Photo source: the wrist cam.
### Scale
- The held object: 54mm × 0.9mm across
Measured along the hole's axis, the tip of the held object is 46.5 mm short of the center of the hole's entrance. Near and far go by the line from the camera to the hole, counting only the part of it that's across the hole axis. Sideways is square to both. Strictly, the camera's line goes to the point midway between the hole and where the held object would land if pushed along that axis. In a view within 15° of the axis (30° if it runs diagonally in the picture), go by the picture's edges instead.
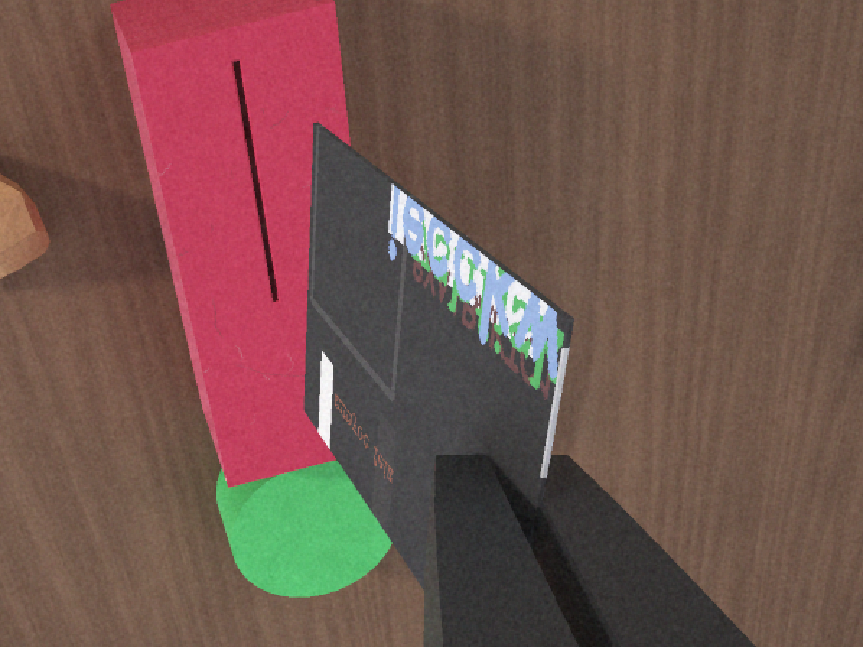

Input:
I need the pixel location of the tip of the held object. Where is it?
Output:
(310, 276)
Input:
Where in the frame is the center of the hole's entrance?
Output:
(257, 190)
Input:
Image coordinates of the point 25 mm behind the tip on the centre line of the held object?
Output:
(357, 330)
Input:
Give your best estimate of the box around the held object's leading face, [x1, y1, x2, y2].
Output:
[303, 130, 317, 403]
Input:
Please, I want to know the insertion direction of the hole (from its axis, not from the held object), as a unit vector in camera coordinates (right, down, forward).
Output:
[-0.18, -0.60, 0.78]
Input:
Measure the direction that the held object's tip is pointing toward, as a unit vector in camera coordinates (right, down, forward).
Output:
[-0.24, -0.53, 0.82]
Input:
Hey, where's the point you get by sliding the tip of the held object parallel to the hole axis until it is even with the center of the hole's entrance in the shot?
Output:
(256, 182)
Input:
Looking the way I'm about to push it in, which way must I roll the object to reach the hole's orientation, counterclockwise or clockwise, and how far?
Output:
Counterclockwise, 11°.
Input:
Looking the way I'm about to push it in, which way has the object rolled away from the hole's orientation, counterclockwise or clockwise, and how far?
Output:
Clockwise, 11°.
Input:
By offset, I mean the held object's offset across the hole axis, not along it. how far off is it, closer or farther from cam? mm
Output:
closer, 1.8 mm
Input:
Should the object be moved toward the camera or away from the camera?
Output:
away from the camera
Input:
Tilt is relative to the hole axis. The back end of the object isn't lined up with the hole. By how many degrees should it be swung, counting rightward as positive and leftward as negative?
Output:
-5°
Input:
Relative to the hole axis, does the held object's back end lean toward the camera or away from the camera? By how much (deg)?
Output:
2 degrees toward
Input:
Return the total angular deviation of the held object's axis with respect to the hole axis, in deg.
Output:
6
